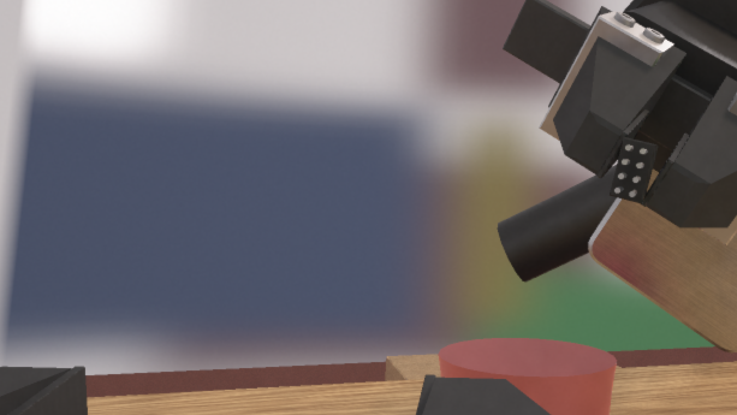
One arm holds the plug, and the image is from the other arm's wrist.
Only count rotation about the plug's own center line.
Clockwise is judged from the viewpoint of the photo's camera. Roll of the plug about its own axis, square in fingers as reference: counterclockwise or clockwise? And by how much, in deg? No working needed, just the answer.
18° counterclockwise
